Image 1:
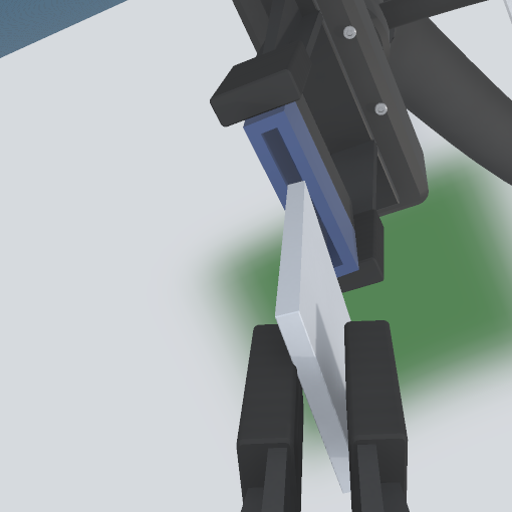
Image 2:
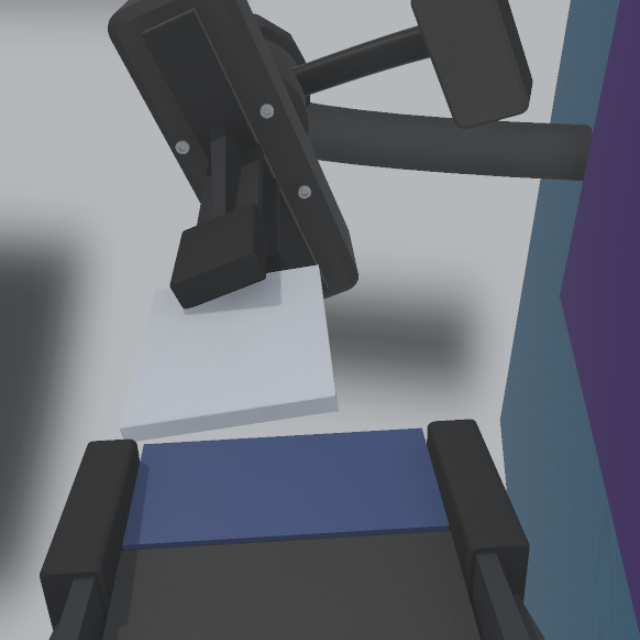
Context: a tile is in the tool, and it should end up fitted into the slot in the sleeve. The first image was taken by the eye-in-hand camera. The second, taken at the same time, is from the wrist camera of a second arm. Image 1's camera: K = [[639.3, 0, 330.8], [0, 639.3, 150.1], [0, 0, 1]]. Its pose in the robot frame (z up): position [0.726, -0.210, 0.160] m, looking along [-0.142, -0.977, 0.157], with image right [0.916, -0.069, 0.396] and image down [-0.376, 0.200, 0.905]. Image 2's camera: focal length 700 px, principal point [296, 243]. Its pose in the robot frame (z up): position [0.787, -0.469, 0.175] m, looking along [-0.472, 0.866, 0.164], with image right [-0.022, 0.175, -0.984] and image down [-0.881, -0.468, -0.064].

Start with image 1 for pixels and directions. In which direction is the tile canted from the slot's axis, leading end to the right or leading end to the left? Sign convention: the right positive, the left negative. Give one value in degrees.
0

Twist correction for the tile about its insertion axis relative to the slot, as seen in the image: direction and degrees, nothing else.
counterclockwise 7°

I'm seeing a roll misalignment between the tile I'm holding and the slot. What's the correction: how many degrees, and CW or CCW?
7° CCW

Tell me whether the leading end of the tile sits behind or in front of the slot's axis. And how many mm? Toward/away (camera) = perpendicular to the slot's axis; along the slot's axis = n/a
9.9 mm behind

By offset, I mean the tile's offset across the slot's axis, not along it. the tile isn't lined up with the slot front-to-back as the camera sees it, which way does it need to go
forward, toward the camera

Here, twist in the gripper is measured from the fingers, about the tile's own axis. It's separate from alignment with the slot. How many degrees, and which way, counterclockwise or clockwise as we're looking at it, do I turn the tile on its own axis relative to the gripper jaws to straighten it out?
14 degrees clockwise

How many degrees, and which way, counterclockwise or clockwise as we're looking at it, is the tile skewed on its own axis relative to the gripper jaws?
14 degrees counterclockwise
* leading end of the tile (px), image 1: [321, 256]
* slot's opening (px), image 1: [303, 202]
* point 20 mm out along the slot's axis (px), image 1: [302, 240]
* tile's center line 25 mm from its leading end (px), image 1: [321, 317]
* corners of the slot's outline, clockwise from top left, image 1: [260, 134], [277, 127], [343, 264], [327, 270]
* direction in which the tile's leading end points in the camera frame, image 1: [-0.02, -0.39, 0.92]
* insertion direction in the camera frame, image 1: [-0.02, -0.39, 0.92]
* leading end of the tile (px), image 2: [228, 419]
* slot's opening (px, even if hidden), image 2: [284, 458]
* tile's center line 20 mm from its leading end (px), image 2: [232, 358]
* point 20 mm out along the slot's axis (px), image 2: [282, 388]
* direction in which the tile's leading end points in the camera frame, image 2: [0.04, 0.47, -0.88]
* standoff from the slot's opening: 11.1 mm
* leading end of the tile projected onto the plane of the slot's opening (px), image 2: [226, 461]
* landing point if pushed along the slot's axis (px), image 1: [321, 234]
